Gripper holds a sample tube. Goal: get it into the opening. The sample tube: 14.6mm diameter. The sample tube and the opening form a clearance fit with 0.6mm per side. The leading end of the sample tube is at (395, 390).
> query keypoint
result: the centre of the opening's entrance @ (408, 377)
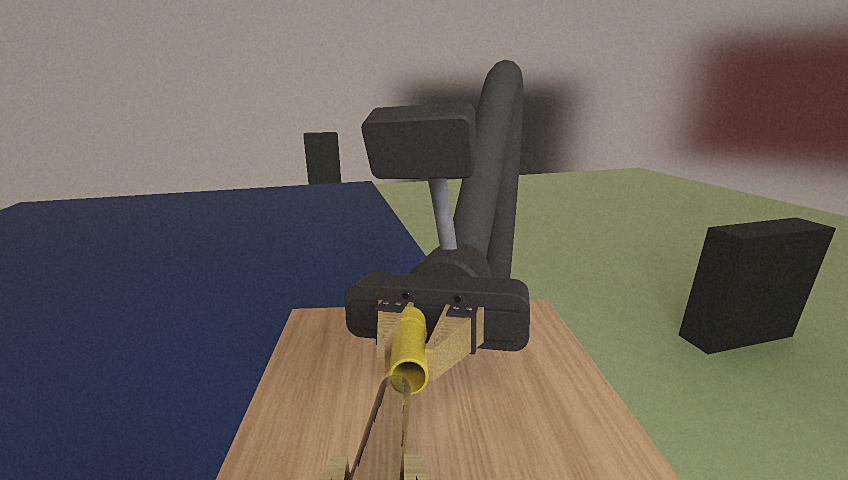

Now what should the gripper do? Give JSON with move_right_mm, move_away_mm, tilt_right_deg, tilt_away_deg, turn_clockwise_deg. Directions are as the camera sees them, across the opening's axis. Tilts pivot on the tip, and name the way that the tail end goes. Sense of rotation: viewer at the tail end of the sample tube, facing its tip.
{"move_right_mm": 6.0, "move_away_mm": -4.7, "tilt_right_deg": 2, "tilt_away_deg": 14, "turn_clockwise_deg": 0}
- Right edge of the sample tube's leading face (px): (409, 391)
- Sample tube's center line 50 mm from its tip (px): (385, 438)
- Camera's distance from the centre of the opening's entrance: 19.2 cm
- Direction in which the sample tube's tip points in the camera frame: [0.00, 0.07, 1.00]
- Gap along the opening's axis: 3.5 mm
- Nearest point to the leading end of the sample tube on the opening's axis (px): (408, 381)
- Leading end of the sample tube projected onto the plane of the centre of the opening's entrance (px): (395, 386)
